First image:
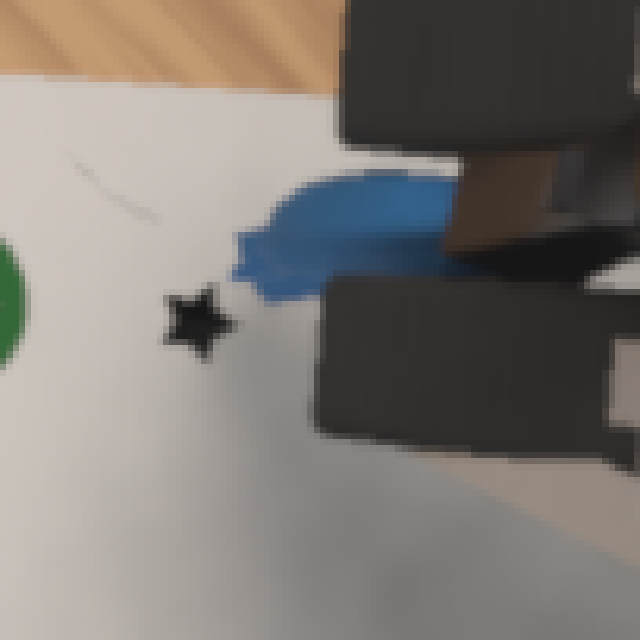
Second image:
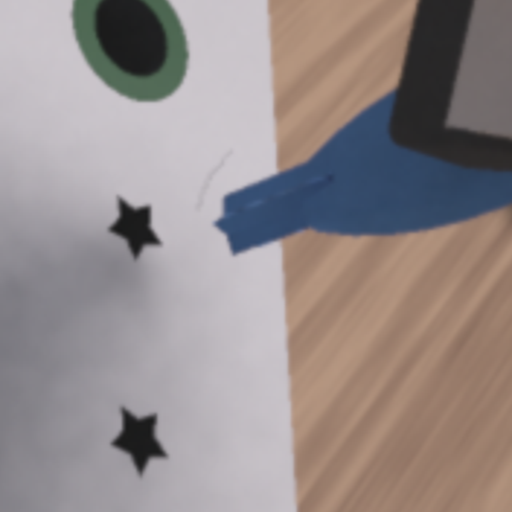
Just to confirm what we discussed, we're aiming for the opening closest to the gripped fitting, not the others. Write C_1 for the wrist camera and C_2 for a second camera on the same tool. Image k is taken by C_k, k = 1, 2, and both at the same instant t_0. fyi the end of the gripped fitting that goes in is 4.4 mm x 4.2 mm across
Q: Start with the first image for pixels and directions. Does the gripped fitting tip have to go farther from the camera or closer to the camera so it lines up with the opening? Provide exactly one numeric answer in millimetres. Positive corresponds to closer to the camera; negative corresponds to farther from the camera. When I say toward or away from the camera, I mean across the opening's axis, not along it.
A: +1
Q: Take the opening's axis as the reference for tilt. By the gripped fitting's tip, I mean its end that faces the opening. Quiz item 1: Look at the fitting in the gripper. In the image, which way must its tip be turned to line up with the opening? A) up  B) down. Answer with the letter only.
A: A
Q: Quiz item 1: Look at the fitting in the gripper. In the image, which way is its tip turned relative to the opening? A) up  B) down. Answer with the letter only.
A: B
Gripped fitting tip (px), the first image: (260, 264)
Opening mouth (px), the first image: (197, 322)
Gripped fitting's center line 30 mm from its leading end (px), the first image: (512, 218)
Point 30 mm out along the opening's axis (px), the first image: (414, 347)
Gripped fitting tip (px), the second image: (234, 227)
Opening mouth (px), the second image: (135, 227)
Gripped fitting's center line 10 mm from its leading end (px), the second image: (347, 183)
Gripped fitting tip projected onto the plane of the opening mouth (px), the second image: (175, 253)
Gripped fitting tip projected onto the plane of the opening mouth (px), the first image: (222, 263)
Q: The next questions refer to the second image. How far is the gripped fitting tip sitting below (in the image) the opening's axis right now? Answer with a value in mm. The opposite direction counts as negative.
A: +3
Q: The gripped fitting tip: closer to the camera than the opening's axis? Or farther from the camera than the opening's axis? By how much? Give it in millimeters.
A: Farther, 2 mm
